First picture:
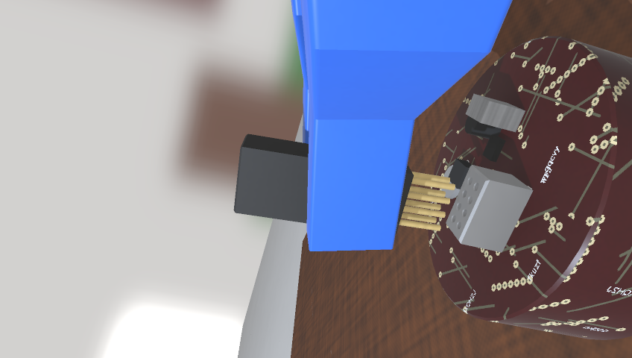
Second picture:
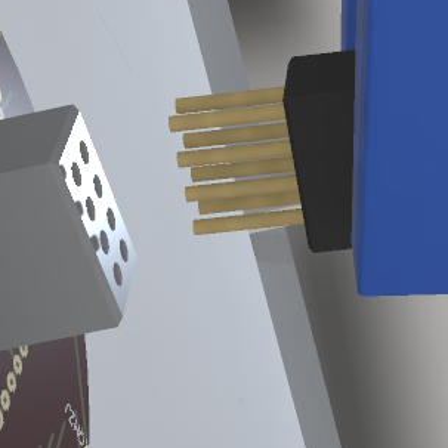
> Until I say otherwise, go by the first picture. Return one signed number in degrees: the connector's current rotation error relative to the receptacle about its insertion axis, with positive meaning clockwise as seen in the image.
3

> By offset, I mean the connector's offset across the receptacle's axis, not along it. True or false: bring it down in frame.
False

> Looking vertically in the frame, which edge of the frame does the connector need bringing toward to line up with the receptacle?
The top edge

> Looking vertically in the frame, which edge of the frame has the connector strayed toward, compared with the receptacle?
The bottom edge

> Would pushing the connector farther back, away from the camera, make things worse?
No

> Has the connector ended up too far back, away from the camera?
No

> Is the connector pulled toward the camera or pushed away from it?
pulled

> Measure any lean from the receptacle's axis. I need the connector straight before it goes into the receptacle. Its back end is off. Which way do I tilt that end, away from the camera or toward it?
Toward the camera.

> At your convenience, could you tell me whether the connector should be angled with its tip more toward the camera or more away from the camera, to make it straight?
Away

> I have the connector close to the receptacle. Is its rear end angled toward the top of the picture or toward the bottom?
Bottom

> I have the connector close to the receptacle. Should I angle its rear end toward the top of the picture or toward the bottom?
Top
